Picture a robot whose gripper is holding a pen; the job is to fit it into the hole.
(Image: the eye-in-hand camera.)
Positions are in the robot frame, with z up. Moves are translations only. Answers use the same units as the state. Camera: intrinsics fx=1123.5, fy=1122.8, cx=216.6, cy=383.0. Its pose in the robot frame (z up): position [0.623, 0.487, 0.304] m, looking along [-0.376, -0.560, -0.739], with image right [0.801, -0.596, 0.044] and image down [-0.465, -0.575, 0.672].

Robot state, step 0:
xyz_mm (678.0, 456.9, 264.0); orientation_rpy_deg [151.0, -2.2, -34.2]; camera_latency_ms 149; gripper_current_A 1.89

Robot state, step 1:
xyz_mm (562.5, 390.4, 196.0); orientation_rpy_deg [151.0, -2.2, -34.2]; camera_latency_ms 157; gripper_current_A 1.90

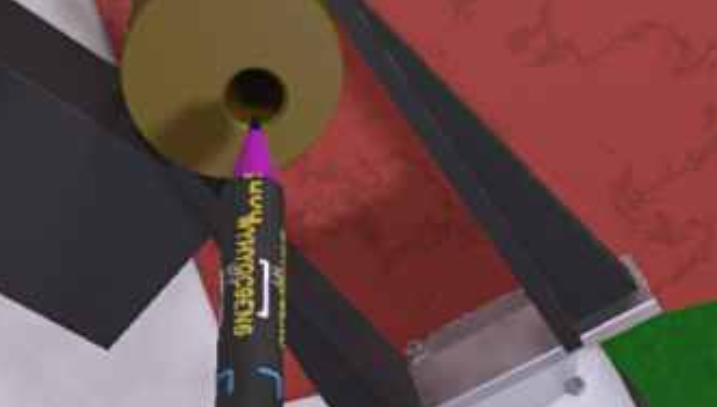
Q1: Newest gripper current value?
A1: 1.90 A
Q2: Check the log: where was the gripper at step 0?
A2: (678.0, 456.9, 264.0)
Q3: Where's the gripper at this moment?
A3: (562.5, 390.4, 196.0)
